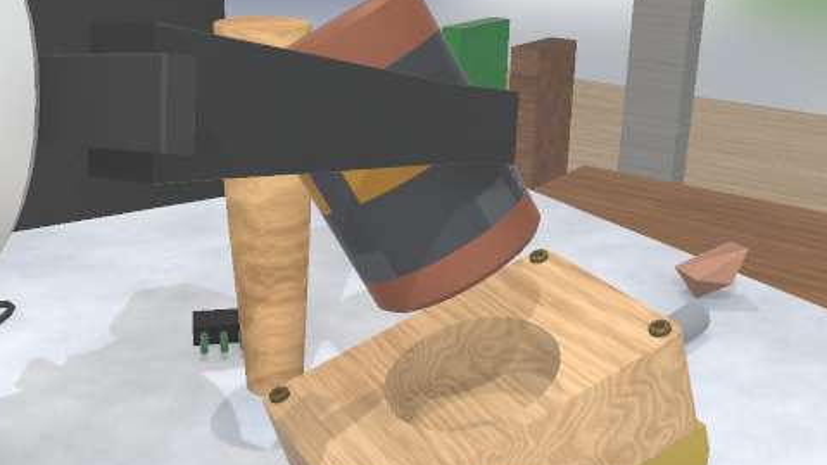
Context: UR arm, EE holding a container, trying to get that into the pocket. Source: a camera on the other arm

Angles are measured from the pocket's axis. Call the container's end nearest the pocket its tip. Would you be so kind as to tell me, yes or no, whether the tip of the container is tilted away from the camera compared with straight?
No

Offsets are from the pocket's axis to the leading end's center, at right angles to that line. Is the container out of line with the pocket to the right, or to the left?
right

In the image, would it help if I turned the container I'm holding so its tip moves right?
No

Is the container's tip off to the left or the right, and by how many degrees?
The right, 13°

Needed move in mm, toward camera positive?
2.0 mm

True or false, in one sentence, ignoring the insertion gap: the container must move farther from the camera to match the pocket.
False, it must not move farther from the camera.
